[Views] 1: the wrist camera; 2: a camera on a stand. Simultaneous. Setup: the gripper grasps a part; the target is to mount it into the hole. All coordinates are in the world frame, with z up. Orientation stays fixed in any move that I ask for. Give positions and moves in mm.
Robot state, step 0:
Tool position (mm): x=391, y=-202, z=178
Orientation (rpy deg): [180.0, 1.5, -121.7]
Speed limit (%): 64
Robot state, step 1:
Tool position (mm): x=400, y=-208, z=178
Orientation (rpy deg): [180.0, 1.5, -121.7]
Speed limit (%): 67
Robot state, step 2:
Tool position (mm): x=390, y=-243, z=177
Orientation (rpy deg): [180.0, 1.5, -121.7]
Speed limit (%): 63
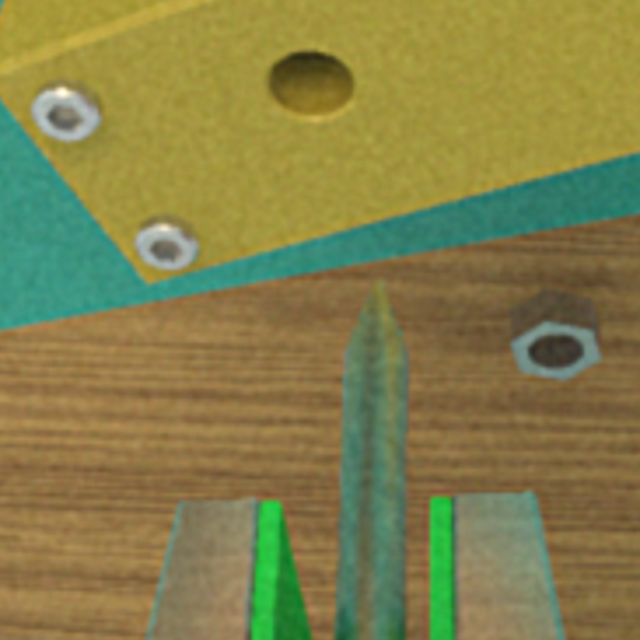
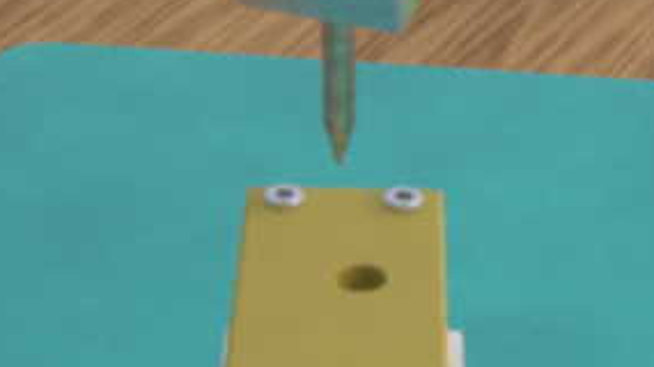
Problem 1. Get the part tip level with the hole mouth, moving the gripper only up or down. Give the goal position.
x=390, y=-243, z=157

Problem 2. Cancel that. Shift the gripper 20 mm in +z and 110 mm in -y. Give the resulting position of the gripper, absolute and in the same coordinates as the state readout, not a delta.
x=390, y=-353, z=197
